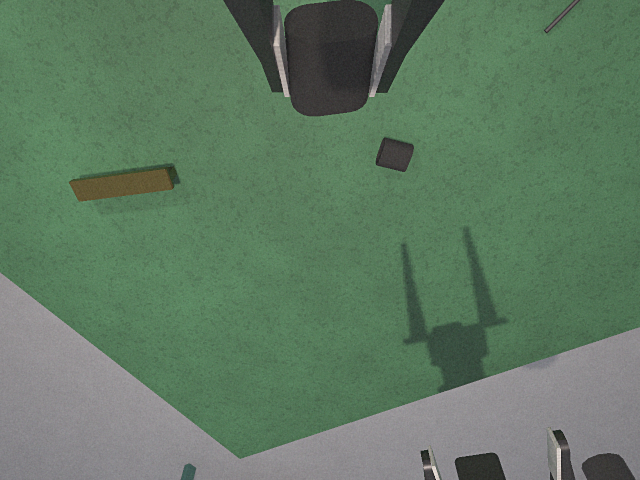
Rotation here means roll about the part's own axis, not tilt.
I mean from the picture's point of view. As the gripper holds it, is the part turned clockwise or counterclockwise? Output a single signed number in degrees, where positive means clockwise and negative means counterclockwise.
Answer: -10
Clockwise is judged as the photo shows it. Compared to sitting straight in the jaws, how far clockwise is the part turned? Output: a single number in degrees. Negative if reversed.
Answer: -10
